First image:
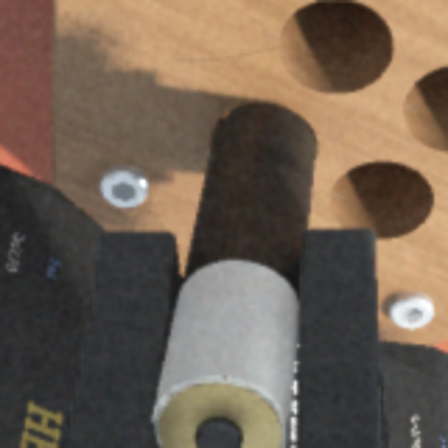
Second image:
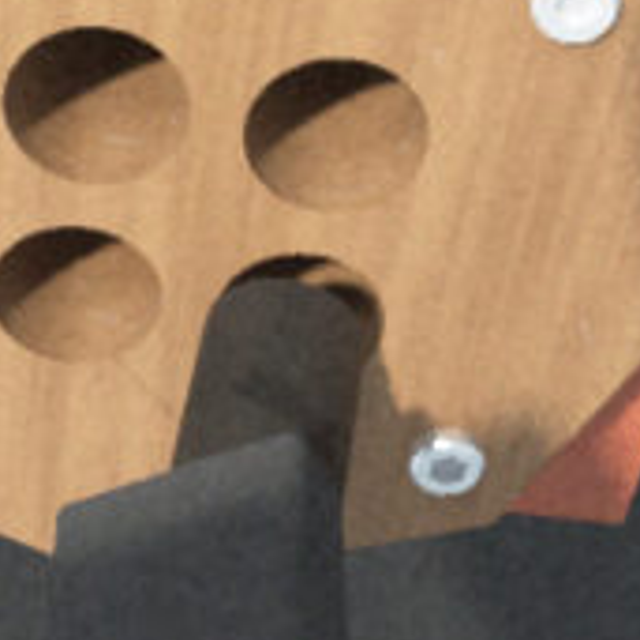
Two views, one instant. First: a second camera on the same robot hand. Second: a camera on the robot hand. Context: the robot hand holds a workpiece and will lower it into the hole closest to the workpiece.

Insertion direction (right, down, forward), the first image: [-0.01, -0.73, 0.68]
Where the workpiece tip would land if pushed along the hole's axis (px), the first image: [264, 140]
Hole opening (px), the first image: [263, 146]
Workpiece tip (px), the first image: [264, 146]
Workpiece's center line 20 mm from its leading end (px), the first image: [247, 257]
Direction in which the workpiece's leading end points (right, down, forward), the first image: [0.02, -0.60, 0.80]

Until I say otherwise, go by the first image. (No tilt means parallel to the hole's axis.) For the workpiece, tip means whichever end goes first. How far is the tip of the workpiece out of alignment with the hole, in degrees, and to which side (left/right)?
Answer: 3 degrees, right

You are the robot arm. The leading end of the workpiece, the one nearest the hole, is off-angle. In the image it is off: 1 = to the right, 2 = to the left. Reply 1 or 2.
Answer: 1
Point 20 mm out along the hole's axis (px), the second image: [303, 552]
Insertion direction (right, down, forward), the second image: [0.00, -0.60, 0.80]
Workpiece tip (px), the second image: [286, 334]
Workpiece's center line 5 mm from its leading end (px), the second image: [274, 391]
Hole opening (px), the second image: [298, 322]

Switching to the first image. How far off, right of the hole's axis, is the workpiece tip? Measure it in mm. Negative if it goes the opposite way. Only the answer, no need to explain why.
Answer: 0.1

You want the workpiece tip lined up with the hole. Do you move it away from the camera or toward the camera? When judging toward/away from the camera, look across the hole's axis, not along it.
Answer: Away

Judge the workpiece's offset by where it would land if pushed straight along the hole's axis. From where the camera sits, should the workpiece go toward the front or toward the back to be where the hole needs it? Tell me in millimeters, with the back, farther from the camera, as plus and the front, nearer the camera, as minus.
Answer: +0.8 mm

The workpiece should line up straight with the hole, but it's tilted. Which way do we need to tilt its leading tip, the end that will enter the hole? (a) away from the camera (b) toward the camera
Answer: b

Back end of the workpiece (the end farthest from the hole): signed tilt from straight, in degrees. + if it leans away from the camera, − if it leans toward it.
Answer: -10°
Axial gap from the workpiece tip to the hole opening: 1.0 mm
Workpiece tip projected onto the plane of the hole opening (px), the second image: [286, 324]
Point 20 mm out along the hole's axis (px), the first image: [255, 285]
